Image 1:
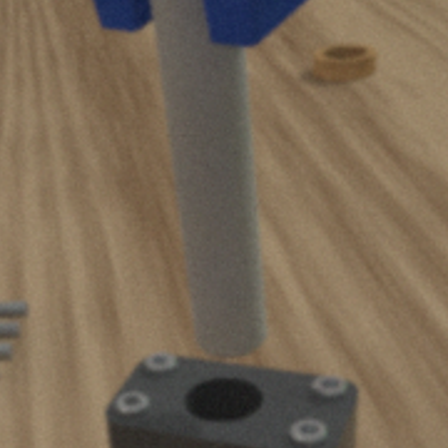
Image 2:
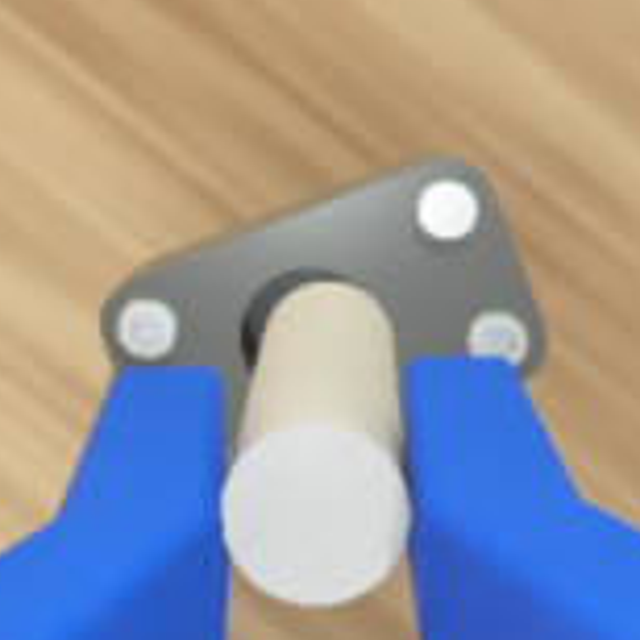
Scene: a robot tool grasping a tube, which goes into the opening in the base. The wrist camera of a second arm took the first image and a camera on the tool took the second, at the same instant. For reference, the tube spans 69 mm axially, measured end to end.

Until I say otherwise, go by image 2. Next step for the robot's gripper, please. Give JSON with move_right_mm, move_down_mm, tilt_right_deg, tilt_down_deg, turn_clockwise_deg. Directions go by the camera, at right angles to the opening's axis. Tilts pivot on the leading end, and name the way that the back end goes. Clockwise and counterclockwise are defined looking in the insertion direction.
{"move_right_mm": -1.9, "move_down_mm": 0.8, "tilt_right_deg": 2, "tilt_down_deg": -4, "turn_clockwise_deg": 0}
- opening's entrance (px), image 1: (223, 399)
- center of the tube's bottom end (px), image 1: (231, 340)
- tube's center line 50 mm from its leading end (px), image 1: (203, 69)
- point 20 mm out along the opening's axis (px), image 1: (220, 309)
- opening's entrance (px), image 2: (310, 337)
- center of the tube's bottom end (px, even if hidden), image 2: (328, 344)
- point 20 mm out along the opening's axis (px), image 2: (310, 359)
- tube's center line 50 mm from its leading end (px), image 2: (319, 454)
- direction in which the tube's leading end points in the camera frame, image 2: [0.04, -0.18, 0.98]
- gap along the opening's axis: 13.8 mm
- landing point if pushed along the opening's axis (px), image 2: (326, 330)
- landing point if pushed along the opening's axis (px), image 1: (233, 400)
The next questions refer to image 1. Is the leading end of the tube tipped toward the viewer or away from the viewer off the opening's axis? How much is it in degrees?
away, 2°
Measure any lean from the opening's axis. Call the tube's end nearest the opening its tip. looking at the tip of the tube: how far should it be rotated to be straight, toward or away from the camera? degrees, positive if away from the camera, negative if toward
-2°
